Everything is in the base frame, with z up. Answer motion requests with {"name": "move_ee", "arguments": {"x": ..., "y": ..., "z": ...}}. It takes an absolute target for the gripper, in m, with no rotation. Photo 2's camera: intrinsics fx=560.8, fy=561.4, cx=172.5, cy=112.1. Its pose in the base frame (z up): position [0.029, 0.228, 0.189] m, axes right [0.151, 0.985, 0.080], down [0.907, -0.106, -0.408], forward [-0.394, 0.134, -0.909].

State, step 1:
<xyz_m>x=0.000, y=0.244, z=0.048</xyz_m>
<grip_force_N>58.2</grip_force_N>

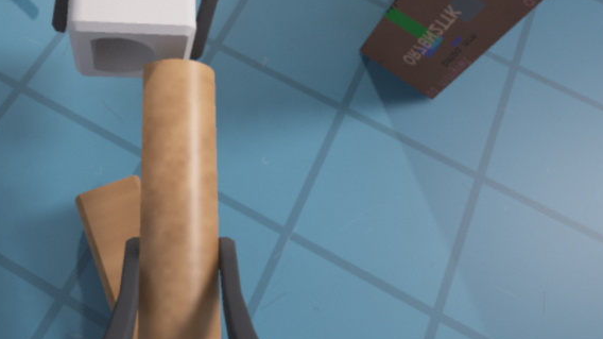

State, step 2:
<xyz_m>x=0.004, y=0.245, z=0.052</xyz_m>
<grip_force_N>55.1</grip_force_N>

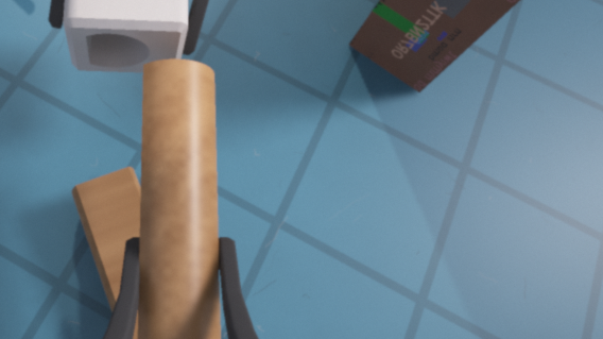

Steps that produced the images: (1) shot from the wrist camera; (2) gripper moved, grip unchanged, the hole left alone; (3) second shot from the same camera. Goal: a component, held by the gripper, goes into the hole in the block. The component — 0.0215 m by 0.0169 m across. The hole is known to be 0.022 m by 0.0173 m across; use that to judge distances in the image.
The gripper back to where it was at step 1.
{"name": "move_ee", "arguments": {"x": 0.000, "y": 0.244, "z": 0.048}}
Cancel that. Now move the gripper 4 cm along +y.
{"name": "move_ee", "arguments": {"x": 0.004, "y": 0.285, "z": 0.052}}
